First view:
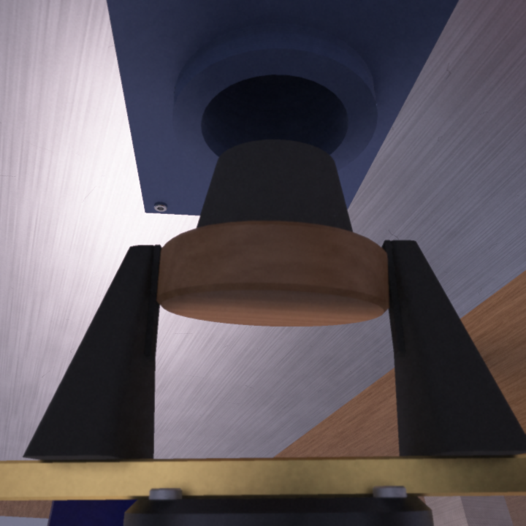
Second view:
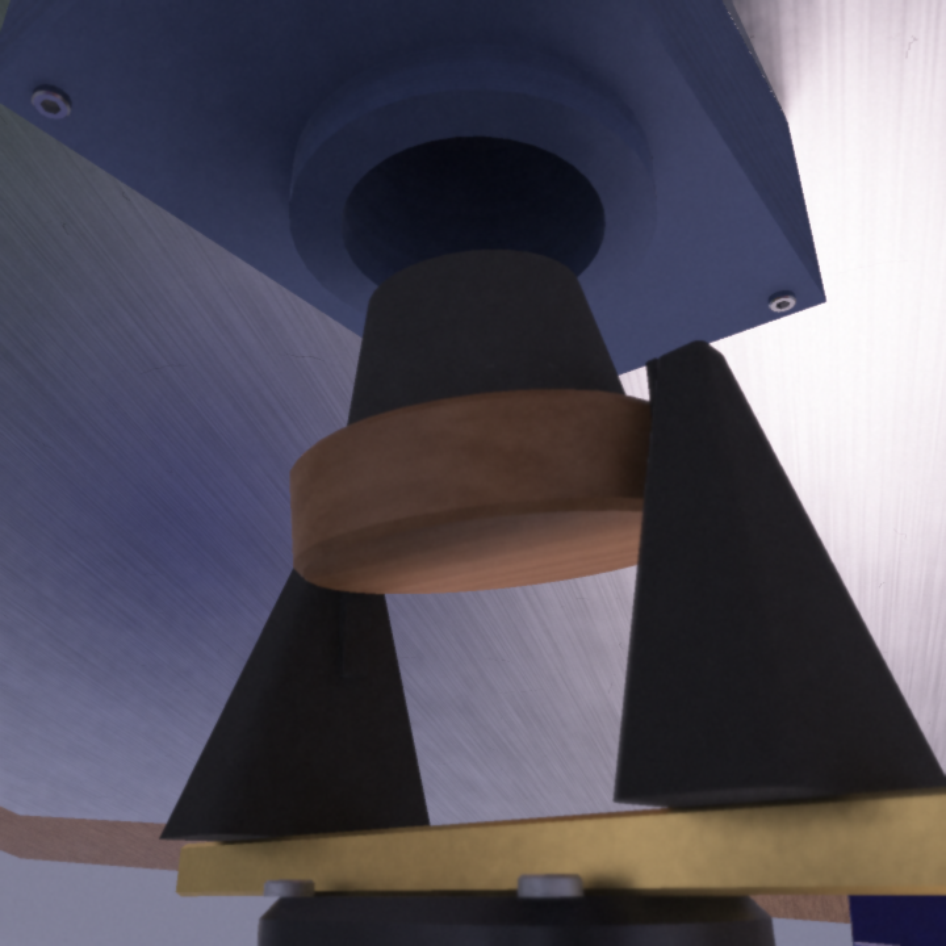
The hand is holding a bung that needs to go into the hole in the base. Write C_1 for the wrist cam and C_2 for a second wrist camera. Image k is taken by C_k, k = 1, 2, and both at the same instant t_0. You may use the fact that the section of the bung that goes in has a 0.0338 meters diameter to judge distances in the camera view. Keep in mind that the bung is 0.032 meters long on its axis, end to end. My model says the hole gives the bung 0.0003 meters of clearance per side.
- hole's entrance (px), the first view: [274, 130]
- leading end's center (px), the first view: [275, 168]
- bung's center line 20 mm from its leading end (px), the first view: [273, 254]
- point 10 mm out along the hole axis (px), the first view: [275, 165]
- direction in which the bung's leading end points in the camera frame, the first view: [0.03, -0.96, 0.26]
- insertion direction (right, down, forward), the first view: [-0.01, -0.90, 0.43]
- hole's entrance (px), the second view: [473, 235]
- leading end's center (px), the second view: [474, 304]
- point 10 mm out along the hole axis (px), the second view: [474, 298]
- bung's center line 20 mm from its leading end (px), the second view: [491, 457]
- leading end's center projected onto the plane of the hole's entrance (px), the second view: [473, 235]
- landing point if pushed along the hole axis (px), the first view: [275, 130]
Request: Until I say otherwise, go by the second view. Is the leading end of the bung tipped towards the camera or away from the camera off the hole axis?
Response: towards
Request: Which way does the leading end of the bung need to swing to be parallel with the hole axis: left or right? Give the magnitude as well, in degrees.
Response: 5 degrees right
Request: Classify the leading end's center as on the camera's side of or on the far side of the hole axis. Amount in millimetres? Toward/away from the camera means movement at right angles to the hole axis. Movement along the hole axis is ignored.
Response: 0 mm
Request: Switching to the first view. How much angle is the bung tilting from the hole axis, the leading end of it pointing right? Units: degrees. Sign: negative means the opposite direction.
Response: 3
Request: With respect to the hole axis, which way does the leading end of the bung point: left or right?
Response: right
